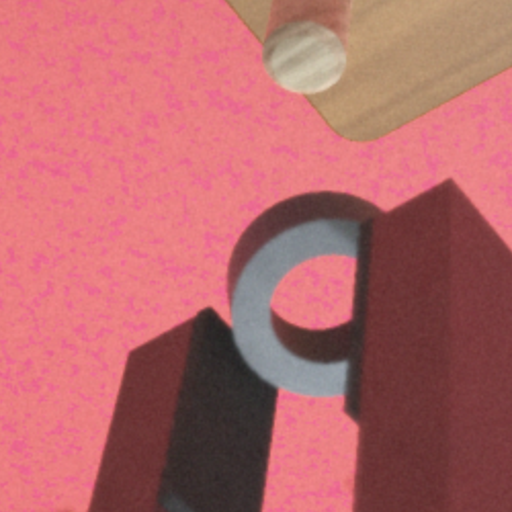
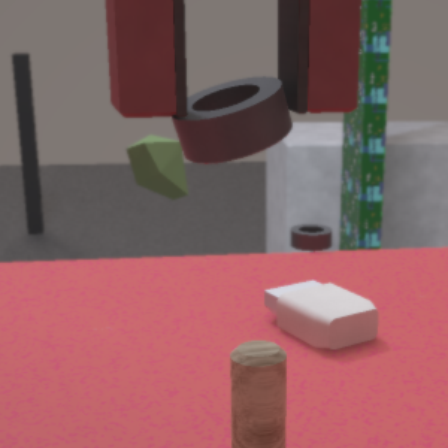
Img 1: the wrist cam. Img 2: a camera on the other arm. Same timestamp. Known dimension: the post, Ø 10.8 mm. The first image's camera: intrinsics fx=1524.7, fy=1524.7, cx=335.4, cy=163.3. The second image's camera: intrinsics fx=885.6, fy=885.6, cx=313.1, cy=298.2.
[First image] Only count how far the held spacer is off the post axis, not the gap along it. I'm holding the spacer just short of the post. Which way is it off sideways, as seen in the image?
Right.
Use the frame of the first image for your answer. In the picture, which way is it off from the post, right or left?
right
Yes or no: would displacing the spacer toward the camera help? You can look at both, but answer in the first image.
Yes
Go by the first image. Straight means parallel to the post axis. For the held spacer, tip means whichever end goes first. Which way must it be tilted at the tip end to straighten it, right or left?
right
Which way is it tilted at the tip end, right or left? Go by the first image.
left
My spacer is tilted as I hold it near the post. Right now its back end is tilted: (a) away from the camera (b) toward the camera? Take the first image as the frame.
b
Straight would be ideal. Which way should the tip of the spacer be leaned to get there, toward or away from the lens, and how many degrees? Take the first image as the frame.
Toward the lens, 16°
